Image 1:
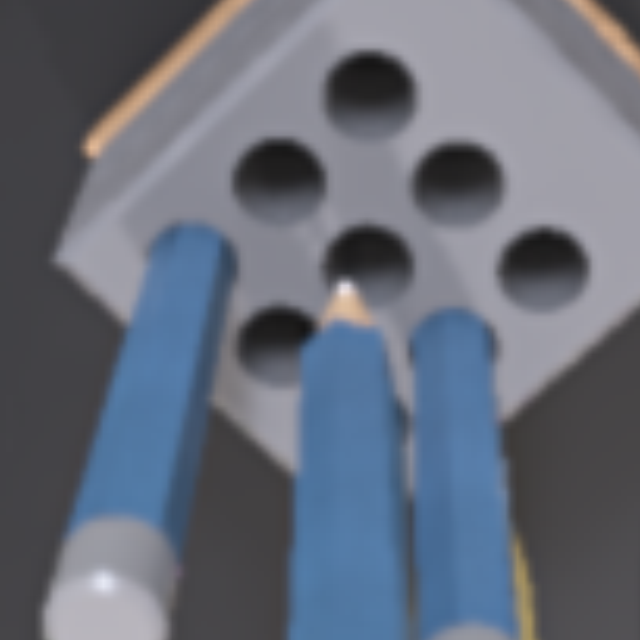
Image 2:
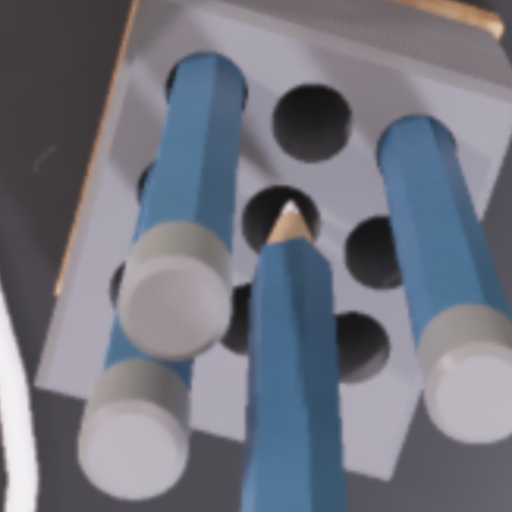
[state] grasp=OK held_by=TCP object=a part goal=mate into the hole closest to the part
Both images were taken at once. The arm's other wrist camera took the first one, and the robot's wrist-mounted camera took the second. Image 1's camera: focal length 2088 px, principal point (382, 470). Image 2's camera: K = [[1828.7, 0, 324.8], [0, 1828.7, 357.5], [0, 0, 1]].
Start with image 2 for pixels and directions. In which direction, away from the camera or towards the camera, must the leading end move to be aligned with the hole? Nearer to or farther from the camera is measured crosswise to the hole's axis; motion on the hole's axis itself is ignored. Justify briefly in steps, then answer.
Image 2: leading end at (290, 206), hole at (281, 223)
Image 1: leading end at (346, 284), hole at (367, 267)
Let g be the gap along the axis, d the offset away from image 2's camera, and s the offset to the right in image 2
s ≈ 1.4 mm
In image 2 it looks -2.4 mm out along the axis: 0.3 g + 0.95 d - 0.01 s = -2.4
In image 1 it looks 2.1 mm out along the axis: 0.36 g - 0.84 d - 0.41 s = 2.1
Solving: g = 0.9 mm, d = -2.8 mm
Answer: Away

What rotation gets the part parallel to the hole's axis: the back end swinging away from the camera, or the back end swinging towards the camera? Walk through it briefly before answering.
Leading end at (290, 206)
50 mm back along its center line: (292, 355)
If it were straight, that would be at (294, 336)
The difference has a component of 19.6 px away from the camera
At about 8.2 px/mm, that's 19.6 / 8.2 = 2.4 mm
Its back end leans asin(2.4 / 50) = 3° that way, so its leading end points towards the camera
Answer: Towards

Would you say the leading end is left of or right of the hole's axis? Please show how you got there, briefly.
Leading end at (290, 206), hole at (281, 223)
Gap along the axis ≈ 1.0 mm
Pushed straight in, it lands at (290, 204)
Its miss has a component of 10.1 px right
Scale that way ≈ 7.18 px/mm
Offset = 10.1 / 7.18 = 1.4 mm
Answer: Right
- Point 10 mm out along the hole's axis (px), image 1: (366, 299)
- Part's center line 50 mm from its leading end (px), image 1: (348, 453)
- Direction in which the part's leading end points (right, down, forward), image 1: [-0.02, -0.42, 0.91]
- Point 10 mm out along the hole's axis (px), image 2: (281, 246)
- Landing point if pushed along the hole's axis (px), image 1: (346, 282)
